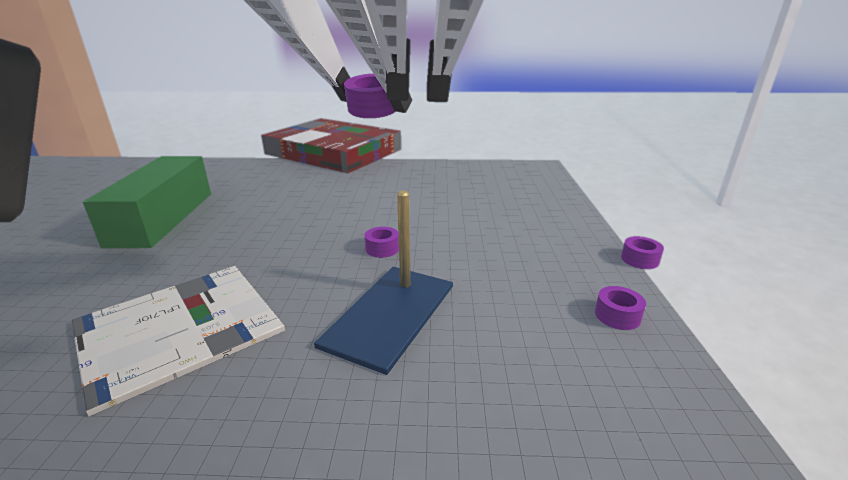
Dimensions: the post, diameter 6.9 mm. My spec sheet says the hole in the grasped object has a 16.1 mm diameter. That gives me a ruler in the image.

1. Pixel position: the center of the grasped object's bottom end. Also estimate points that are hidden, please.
[373, 108]
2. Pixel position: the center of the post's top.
[403, 192]
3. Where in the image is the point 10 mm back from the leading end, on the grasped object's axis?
[371, 88]
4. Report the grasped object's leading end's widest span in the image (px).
51 px
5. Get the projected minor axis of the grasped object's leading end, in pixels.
20 px
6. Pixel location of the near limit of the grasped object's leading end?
[373, 118]
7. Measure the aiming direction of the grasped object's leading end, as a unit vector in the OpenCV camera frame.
[0.03, 0.78, 0.62]
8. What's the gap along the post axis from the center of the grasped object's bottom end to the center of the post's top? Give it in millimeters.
48.9 mm
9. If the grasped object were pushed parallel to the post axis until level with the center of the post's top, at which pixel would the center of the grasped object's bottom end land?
[378, 199]
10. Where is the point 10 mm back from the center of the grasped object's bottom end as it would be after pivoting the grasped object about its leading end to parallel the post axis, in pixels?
[372, 87]
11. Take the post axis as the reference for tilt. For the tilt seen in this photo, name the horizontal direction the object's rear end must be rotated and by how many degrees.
Right, 2.2°
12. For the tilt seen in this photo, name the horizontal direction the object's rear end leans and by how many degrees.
Left, 2.2°
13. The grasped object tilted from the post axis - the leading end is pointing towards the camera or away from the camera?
Away
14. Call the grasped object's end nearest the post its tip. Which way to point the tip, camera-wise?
Toward the camera.
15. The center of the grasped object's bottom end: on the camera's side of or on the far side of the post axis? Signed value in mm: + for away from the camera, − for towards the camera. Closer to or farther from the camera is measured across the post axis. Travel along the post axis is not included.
-9.5
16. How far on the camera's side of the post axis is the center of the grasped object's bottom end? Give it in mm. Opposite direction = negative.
9.5
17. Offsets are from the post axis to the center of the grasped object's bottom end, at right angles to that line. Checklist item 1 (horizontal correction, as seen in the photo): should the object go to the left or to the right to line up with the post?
Right
